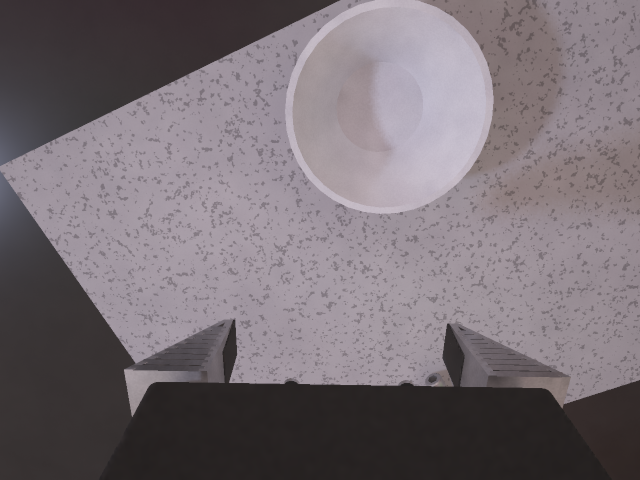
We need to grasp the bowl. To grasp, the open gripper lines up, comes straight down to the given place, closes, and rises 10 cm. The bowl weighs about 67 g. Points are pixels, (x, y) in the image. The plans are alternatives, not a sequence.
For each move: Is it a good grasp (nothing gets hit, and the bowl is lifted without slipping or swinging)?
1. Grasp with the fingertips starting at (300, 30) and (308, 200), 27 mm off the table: No.
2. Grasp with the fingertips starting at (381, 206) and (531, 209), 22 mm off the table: No.
